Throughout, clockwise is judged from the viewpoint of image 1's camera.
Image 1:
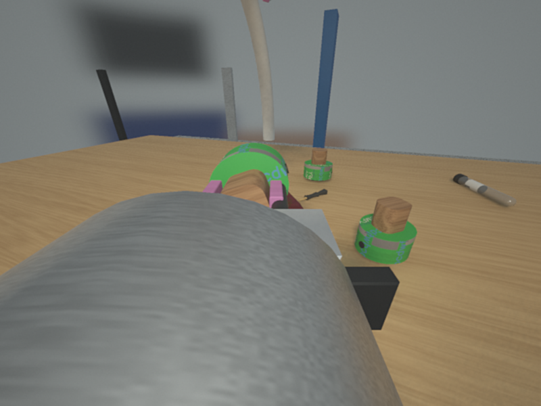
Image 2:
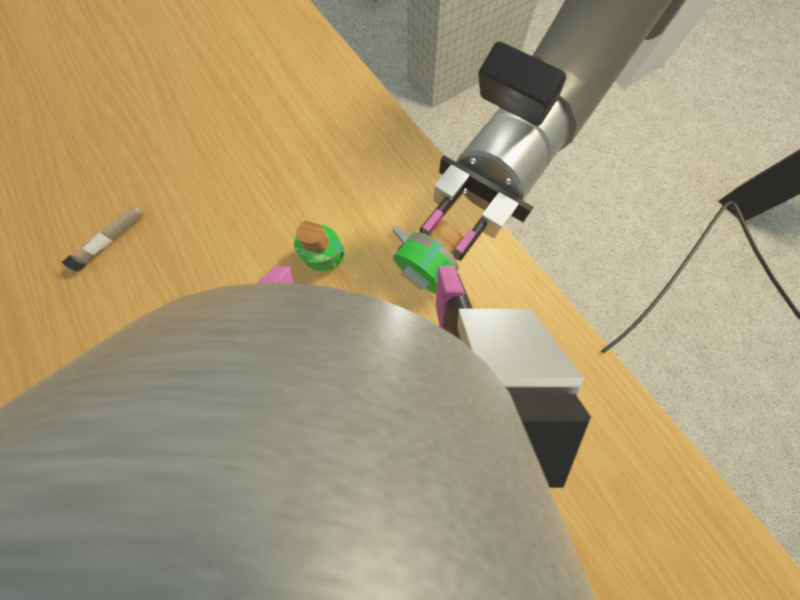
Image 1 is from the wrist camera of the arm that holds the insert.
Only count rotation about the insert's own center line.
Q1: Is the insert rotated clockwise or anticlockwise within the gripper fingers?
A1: Anticlockwise

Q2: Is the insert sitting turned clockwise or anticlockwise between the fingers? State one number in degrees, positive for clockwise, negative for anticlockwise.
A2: -18.5
